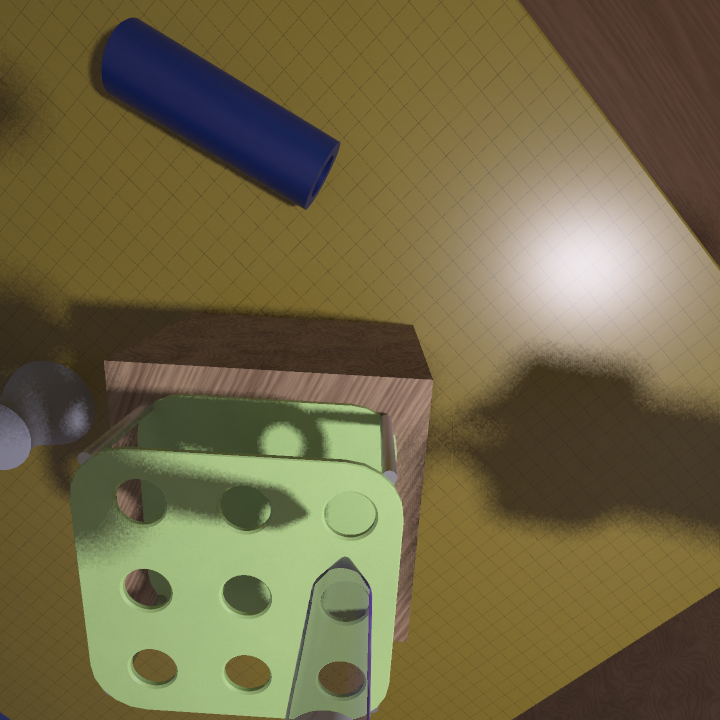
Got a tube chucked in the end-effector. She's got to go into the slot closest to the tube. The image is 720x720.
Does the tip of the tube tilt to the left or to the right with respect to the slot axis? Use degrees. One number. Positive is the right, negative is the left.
0.9
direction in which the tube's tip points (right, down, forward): [0.04, -0.19, 0.98]
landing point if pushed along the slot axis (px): (348, 516)

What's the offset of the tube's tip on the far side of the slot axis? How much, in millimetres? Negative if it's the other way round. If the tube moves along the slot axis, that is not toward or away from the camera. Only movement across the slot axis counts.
-0.1

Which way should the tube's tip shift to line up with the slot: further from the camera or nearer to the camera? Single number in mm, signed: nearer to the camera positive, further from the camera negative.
-0.1

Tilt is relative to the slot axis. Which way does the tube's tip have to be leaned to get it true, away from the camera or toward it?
Toward
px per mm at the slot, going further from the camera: 2.7
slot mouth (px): (349, 516)

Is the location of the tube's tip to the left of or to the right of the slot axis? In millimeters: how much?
left, 0.3 mm
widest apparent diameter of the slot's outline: 52 px
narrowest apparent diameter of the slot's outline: 45 px
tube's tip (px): (345, 562)
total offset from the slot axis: 0.3 mm
